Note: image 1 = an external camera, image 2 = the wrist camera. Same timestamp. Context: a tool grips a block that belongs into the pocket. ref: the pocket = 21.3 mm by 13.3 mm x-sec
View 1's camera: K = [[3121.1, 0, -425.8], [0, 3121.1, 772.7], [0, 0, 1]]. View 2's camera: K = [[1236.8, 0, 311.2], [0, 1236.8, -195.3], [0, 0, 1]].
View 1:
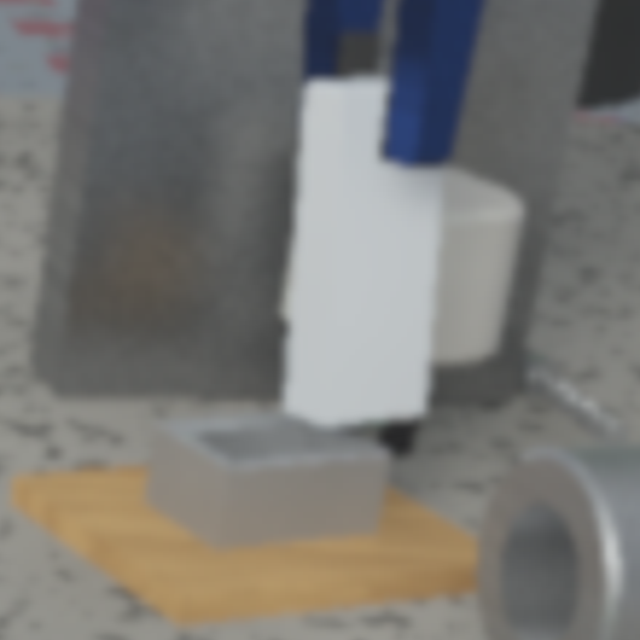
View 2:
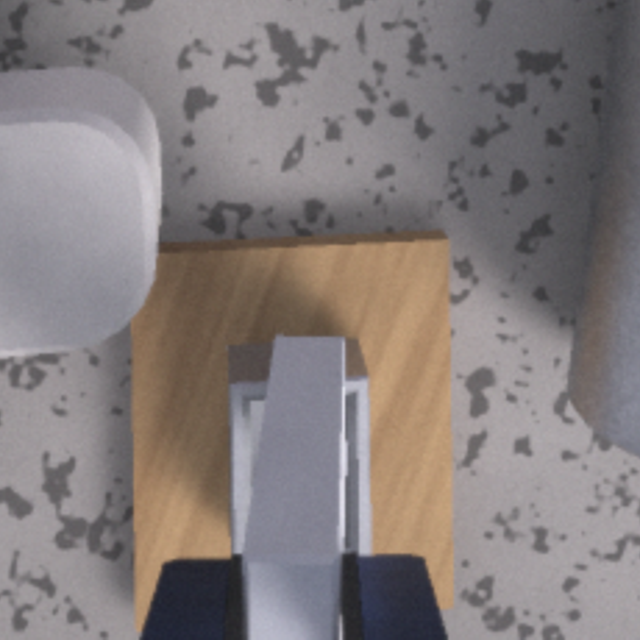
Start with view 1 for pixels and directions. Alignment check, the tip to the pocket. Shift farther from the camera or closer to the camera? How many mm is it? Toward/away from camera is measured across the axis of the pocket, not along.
Closer, 6.5 mm

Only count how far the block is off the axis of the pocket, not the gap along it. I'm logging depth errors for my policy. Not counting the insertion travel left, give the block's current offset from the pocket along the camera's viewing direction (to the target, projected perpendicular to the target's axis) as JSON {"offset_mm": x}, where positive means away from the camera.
{"offset_mm": 6.5}

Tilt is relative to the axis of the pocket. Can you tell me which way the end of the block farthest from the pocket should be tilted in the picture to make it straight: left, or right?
Right

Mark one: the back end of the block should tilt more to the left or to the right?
right

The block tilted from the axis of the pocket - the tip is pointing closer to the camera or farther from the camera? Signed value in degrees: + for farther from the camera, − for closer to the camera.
-5.2

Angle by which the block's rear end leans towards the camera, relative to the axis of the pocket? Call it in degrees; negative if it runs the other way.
-5.2

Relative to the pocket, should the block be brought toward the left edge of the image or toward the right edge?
It should be brought toward the left edge.
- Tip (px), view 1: (354,416)
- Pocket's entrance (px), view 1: (273,436)
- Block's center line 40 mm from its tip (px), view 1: (374,132)
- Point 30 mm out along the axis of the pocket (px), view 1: (308,230)
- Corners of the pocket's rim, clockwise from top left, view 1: (183,425), (309,415), (363,446), (235,458)
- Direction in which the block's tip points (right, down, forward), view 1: [0.01, 0.94, 0.33]
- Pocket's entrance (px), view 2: (301,480)
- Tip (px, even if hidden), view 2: (310,397)
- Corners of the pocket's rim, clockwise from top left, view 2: (251,405), (348,399), (350,554), (253,561)
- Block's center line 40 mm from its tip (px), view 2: (294,597)
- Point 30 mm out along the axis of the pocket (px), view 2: (324,626)
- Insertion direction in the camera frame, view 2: [-0.09, 0.00, 1.00]
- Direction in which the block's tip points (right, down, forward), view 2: [0.04, -0.03, 1.00]
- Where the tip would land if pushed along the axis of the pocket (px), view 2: (309,388)
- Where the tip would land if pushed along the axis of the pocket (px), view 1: (351,432)
